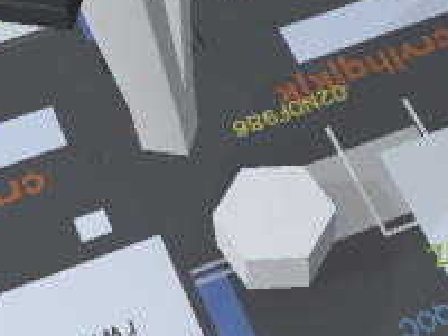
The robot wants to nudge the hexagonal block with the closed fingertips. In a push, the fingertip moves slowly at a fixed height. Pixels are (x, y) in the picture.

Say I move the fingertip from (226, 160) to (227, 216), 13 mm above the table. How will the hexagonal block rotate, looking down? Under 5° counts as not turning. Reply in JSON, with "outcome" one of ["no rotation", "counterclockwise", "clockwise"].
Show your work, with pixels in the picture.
In the picture, it goes mostly down.
The center of mass is at (275, 227).
The push's line passes left of the center of mass.
Pushing down, left of the center of mass, turns it counterclockwise.
Answer: {"outcome": "counterclockwise"}
